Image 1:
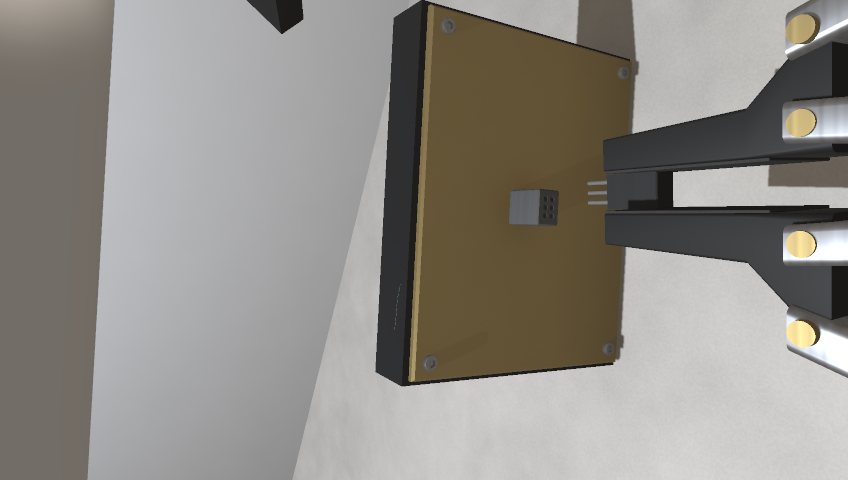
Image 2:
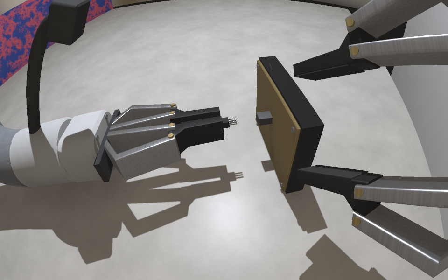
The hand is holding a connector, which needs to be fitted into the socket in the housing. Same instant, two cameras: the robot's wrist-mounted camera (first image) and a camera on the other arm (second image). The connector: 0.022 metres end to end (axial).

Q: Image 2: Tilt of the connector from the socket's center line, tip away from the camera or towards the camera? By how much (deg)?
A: 0°
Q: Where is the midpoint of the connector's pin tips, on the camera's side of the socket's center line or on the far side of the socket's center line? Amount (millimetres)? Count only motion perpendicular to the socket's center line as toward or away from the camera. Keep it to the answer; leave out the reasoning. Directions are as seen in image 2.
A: 5.7 mm to the camera's side
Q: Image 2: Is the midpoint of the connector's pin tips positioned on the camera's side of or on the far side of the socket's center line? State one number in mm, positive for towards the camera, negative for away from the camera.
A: 5.7
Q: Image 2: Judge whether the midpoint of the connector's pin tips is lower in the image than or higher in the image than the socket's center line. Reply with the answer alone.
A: Higher
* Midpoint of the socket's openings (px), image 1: [548, 207]
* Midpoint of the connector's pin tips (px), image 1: [592, 193]
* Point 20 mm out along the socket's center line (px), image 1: [599, 206]
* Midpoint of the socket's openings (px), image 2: [257, 119]
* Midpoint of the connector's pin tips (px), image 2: [236, 121]
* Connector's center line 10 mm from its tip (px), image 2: [225, 122]
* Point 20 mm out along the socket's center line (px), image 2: [237, 122]
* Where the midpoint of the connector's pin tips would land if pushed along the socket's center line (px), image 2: [258, 117]
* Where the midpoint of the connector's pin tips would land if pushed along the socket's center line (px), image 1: [537, 195]
